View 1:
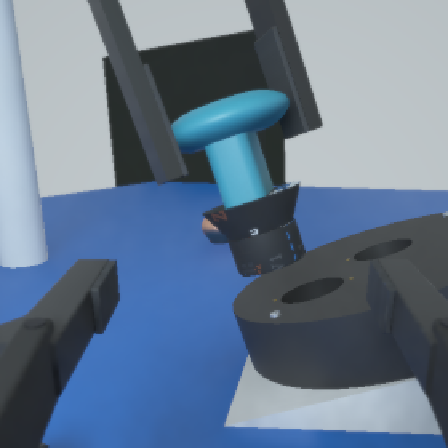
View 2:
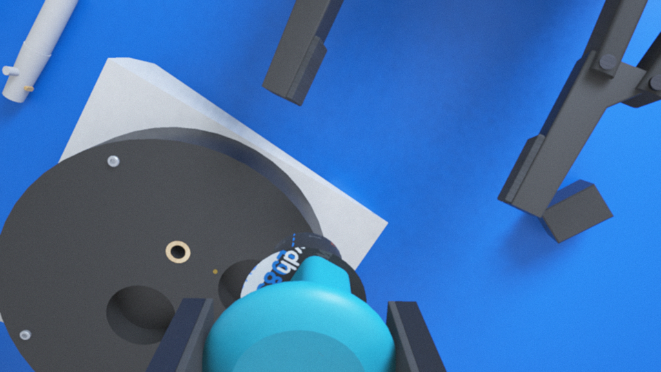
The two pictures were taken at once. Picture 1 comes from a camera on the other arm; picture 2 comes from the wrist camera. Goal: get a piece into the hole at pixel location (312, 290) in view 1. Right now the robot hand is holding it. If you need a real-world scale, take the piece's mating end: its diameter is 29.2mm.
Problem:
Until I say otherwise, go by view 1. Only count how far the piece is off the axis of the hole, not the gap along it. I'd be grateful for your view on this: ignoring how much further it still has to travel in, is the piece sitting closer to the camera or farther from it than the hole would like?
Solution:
closer
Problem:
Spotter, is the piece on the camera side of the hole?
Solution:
Yes
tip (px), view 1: (272, 264)
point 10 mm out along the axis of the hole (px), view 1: (305, 270)
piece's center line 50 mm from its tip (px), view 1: (234, 147)
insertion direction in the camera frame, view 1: [0.33, 0.92, 0.19]
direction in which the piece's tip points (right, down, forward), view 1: [0.32, 0.93, 0.18]
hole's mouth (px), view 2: (252, 290)
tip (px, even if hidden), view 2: (306, 264)
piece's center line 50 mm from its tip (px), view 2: (301, 345)
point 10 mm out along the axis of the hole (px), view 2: (249, 302)
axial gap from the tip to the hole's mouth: 25 mm
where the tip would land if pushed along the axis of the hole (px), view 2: (306, 239)
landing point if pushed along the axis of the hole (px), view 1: (291, 319)
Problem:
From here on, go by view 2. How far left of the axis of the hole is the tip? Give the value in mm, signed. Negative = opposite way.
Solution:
-21
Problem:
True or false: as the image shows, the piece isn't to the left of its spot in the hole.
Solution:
True
